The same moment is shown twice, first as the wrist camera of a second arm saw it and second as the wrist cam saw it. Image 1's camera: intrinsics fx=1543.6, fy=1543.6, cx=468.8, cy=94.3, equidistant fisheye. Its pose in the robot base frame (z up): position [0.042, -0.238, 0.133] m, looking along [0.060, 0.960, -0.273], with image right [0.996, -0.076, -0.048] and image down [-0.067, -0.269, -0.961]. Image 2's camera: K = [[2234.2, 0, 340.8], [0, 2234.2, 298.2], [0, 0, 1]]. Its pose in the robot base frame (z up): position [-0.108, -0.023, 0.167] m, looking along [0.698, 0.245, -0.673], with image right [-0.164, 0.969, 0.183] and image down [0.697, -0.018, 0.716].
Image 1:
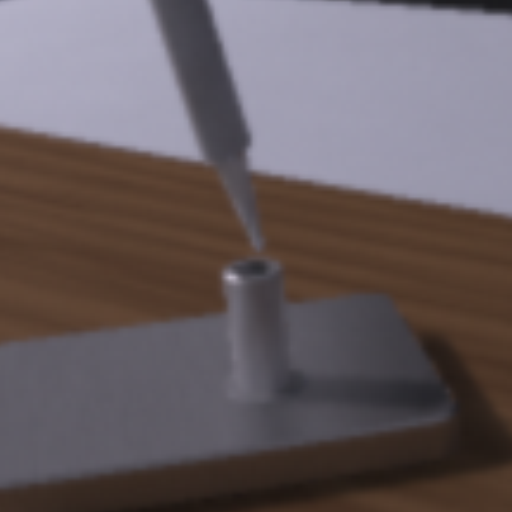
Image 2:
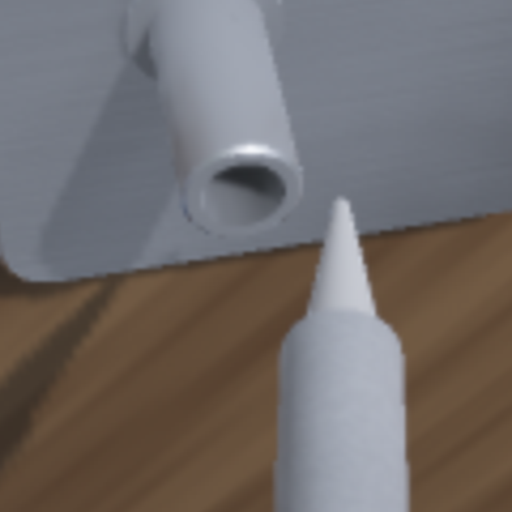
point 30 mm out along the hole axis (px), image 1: (236, 105)
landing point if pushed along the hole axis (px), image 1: (260, 250)
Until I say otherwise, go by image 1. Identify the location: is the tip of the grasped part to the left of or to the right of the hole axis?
right
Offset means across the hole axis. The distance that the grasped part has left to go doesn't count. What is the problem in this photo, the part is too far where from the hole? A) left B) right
B
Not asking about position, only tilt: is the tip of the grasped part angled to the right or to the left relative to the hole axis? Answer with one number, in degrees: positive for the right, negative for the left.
+11
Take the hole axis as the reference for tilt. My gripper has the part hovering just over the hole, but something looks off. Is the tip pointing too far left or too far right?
Too far right.
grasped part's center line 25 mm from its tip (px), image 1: (221, 132)
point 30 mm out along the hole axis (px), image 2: (304, 469)
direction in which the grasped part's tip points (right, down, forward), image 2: [0.00, -0.57, 0.82]
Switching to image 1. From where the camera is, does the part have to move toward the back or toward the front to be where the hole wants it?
front
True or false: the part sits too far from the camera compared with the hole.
True
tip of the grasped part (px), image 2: (341, 205)
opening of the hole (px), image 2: (243, 195)
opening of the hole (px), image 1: (252, 268)
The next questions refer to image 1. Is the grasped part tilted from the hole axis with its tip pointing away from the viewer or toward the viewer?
away
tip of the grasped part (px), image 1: (260, 248)
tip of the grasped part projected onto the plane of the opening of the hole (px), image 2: (340, 202)
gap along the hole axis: 0 mm
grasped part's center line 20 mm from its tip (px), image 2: (341, 343)
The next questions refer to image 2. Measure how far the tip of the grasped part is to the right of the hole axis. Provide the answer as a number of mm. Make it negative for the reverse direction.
+8
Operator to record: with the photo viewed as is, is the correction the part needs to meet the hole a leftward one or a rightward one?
Leftward
